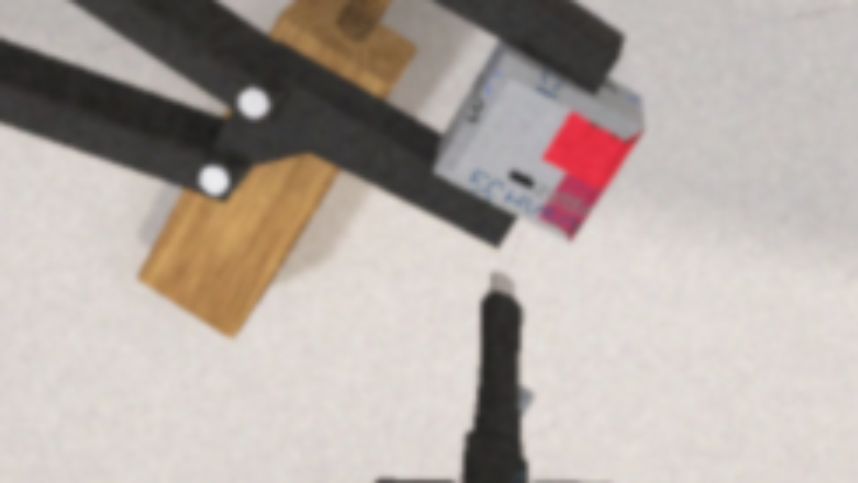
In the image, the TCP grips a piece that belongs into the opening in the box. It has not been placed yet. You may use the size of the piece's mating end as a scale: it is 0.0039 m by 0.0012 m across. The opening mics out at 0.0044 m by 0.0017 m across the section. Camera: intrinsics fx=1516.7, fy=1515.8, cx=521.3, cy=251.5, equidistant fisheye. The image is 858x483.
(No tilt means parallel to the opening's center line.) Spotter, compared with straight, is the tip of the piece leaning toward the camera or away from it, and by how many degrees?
Away from the camera, 8.0°
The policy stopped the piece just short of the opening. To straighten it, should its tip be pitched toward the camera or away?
Its tip should be pitched toward the camera.
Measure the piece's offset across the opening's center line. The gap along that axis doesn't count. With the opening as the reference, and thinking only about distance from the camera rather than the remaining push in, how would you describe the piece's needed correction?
Closer to the camera
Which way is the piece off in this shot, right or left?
It's off to the left.
